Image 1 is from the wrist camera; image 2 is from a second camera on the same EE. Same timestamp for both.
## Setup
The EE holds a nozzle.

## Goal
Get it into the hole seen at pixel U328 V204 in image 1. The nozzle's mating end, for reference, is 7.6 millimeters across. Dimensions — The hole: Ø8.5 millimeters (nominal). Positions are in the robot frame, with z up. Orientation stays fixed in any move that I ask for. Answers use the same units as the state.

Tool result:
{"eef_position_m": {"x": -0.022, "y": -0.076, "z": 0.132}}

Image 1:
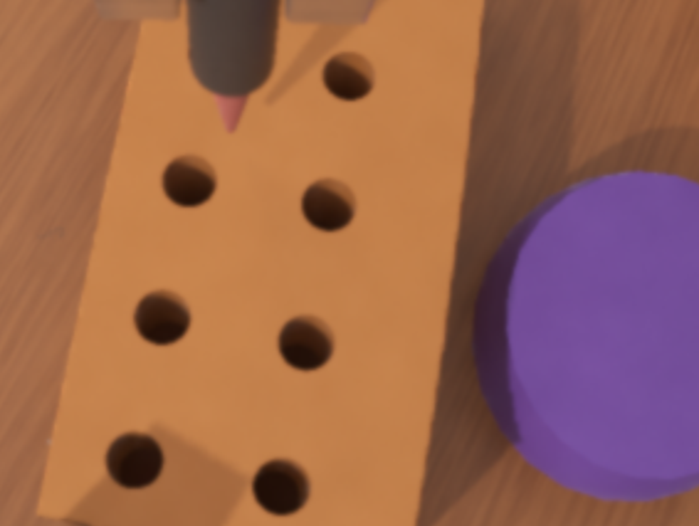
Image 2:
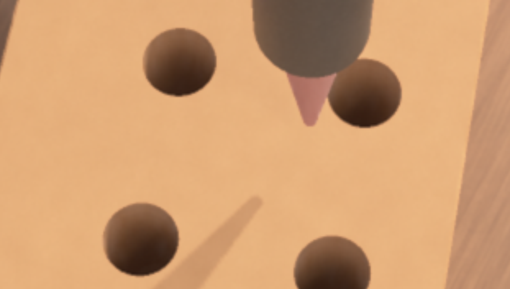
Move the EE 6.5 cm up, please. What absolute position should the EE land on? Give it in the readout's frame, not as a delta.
{"x": -0.022, "y": -0.076, "z": 0.197}
